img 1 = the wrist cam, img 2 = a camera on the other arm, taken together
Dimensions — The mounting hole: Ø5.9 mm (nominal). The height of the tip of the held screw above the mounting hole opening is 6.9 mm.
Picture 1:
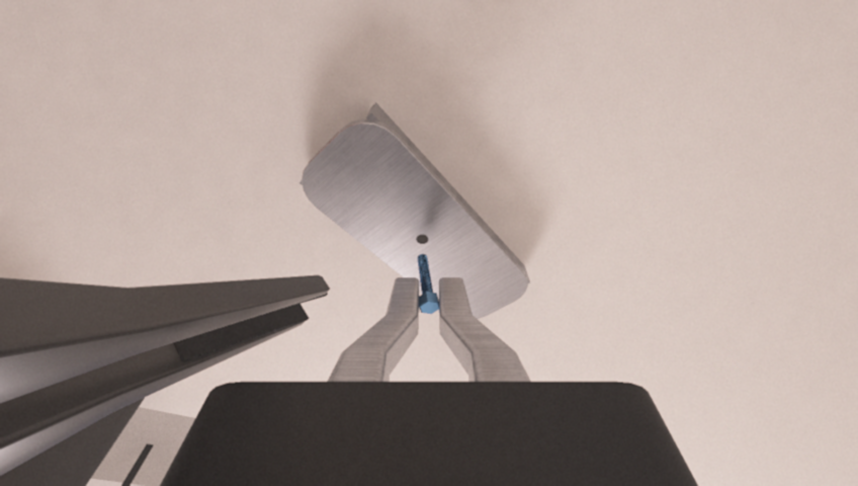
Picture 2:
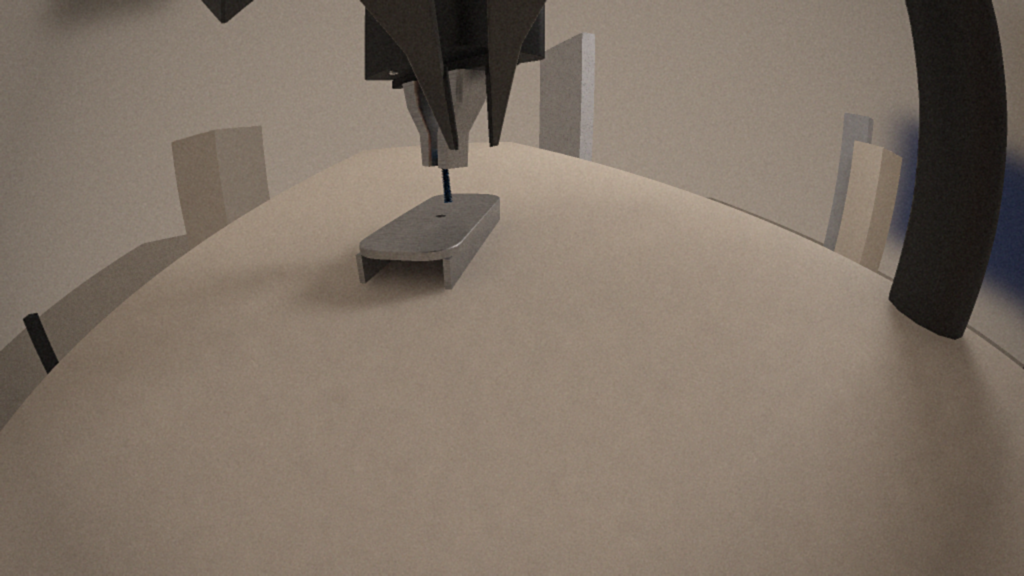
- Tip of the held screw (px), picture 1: (422, 257)
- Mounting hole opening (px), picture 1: (422, 239)
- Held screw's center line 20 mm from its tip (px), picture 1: (427, 289)
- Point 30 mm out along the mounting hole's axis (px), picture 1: (421, 285)
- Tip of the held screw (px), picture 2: (448, 202)
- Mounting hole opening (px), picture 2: (440, 216)
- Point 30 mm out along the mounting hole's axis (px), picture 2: (438, 161)
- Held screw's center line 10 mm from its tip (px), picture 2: (446, 184)
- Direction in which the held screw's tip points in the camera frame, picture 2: [0.06, 0.94, 0.34]
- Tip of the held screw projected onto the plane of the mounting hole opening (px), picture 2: (448, 214)
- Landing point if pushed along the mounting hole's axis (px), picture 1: (422, 248)

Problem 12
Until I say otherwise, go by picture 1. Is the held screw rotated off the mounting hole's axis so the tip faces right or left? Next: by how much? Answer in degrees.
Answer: 7° left

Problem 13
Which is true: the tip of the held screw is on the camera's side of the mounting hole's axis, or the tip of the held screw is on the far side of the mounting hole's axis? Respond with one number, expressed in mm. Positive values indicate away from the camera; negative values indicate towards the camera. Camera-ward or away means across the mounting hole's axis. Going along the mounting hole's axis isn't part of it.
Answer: 5.3

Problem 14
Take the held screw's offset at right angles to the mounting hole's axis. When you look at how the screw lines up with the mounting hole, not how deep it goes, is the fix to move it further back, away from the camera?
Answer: No

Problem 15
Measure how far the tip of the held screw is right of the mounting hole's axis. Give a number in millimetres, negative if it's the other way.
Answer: 0.2
